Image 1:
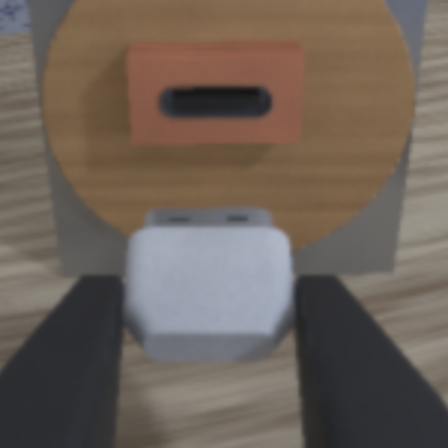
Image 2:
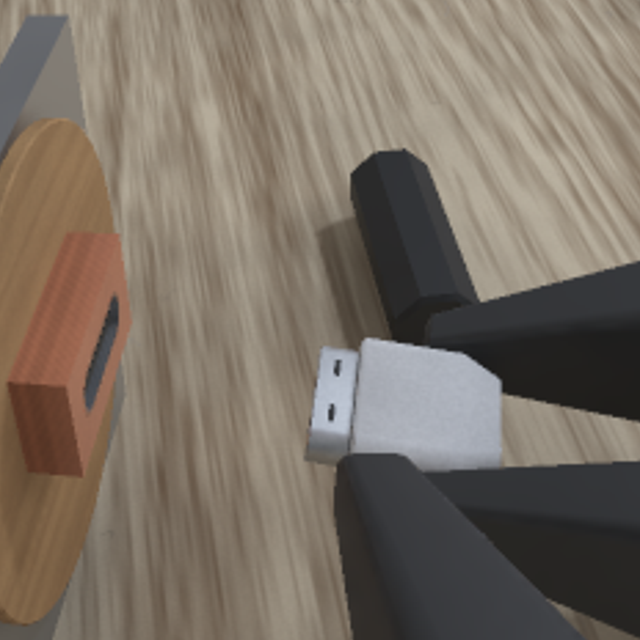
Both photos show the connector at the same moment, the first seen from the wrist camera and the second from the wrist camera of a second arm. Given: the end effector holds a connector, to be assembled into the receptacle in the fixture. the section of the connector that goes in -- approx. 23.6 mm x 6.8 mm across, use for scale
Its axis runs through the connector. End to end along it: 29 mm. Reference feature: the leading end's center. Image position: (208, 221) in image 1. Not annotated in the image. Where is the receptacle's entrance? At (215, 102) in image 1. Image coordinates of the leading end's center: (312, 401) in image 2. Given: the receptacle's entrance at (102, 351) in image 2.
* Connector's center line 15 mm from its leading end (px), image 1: (208, 281)
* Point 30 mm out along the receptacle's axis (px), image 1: (217, 178)
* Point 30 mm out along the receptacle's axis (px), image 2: (282, 364)
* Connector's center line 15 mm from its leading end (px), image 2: (405, 417)
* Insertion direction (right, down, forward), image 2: [-0.97, -0.05, 0.23]
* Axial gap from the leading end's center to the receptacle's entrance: 34.9 mm
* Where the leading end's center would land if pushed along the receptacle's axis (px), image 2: (104, 385)
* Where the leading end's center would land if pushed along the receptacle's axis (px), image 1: (208, 128)
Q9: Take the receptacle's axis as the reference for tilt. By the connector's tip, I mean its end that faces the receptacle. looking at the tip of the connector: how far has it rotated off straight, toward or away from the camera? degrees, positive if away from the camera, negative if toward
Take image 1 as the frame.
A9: -8.0°
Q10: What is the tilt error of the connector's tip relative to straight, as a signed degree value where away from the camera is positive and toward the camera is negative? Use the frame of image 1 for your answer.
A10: -8.0°
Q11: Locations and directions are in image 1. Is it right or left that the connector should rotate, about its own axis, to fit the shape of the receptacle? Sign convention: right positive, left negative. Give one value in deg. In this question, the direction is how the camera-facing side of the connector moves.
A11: -0.7
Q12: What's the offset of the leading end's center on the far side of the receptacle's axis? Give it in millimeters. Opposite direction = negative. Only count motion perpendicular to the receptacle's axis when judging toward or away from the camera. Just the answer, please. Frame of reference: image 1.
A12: 6.3
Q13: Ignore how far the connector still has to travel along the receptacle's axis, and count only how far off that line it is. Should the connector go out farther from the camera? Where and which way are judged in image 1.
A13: No
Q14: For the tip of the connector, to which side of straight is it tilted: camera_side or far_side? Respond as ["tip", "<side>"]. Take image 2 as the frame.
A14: ["tip", "camera_side"]
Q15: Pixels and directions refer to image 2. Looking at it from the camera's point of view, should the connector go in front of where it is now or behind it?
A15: front
